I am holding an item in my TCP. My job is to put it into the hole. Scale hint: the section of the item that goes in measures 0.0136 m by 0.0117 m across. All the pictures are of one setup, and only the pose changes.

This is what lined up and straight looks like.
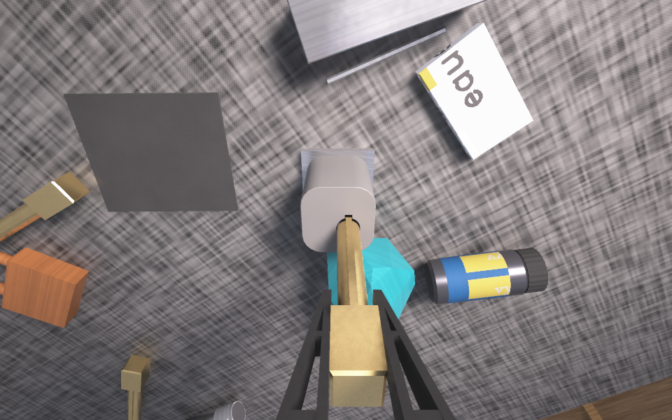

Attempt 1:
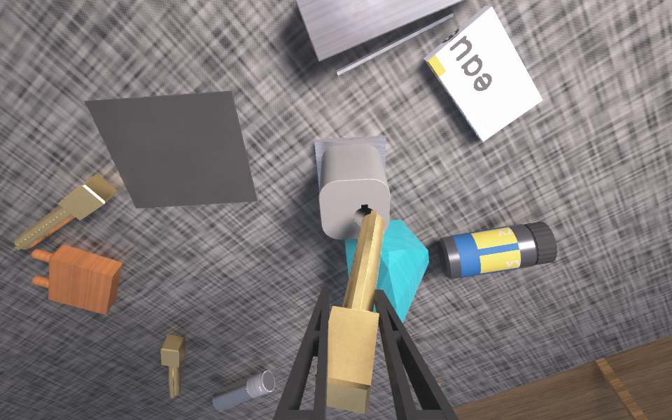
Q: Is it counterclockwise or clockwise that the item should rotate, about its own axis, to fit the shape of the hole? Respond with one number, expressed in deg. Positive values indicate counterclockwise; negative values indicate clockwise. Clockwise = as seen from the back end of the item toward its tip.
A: +3
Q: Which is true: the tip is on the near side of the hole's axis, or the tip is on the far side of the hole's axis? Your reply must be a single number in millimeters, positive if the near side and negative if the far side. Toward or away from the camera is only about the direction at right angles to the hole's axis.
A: +6

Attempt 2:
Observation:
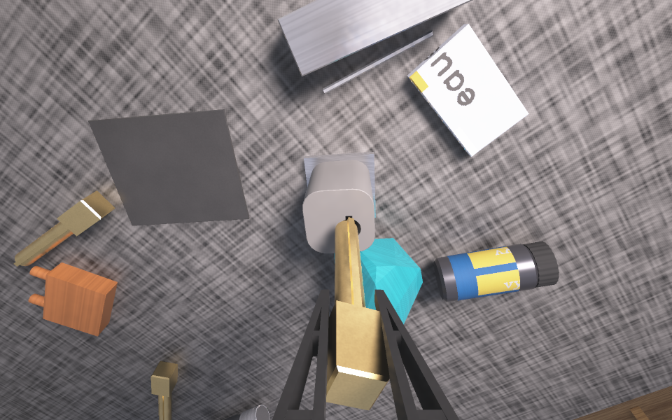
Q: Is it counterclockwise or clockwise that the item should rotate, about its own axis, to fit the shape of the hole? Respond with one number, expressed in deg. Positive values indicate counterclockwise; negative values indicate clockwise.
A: +23
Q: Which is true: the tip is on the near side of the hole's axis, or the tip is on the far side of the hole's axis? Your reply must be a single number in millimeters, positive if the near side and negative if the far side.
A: +4

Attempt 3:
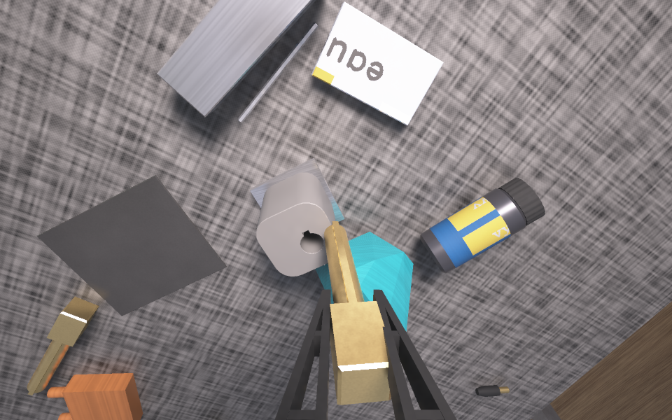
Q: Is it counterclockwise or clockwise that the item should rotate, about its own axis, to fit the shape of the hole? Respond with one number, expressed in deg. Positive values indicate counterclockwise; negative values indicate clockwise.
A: +25
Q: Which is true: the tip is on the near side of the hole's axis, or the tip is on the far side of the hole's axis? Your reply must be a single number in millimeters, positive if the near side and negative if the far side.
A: +4

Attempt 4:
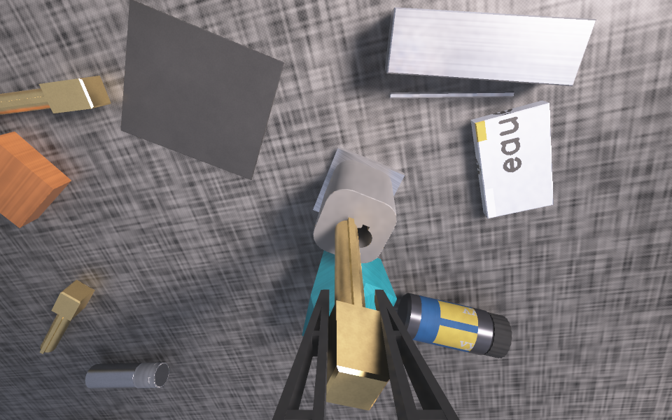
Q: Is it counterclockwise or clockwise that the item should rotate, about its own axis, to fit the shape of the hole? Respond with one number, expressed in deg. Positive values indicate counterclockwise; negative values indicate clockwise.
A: -2
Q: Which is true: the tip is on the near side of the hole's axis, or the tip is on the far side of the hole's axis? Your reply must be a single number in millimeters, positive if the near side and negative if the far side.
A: +5

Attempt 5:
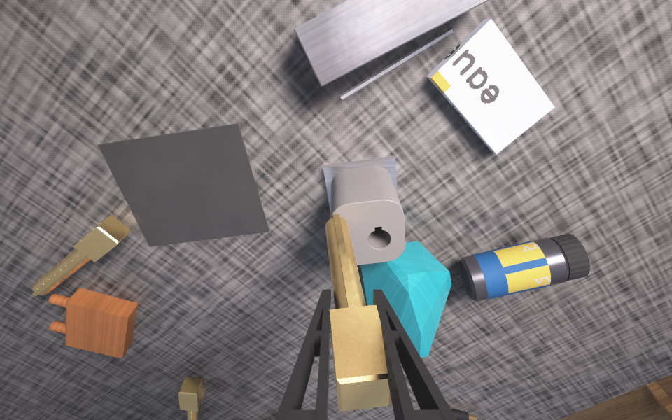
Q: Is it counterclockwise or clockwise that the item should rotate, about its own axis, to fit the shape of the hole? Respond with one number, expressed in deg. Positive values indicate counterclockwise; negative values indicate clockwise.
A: +6
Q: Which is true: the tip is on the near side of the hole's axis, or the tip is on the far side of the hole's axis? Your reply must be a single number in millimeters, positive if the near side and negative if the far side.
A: +12

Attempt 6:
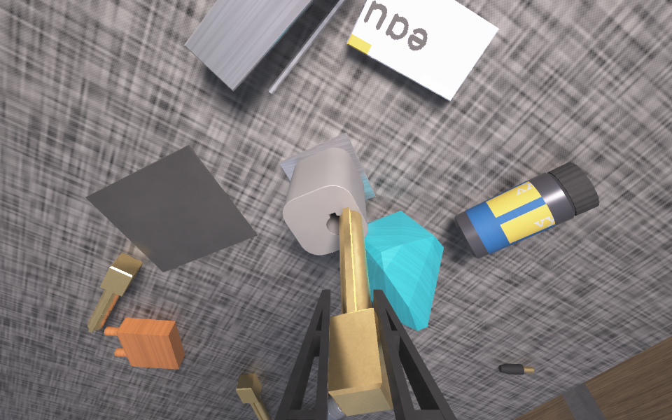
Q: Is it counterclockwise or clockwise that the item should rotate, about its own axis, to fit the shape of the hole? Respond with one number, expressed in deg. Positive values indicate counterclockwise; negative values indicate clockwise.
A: +7
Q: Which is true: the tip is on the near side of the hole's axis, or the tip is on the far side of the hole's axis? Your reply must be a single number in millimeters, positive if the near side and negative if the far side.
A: +5

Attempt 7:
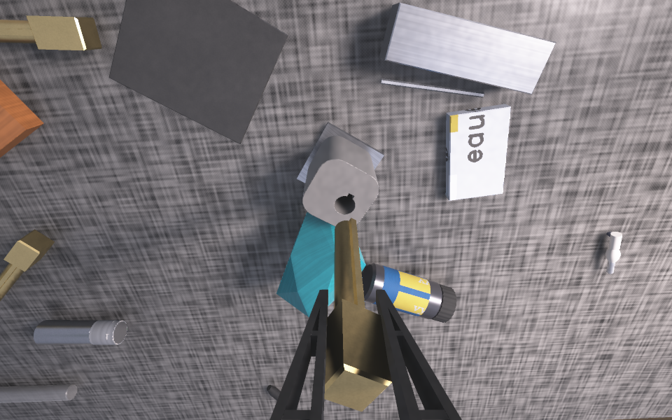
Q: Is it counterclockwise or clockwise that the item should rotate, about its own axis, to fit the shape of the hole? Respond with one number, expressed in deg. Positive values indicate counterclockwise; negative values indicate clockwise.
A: 0
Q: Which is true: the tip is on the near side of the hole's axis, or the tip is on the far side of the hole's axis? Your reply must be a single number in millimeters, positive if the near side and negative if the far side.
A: 0
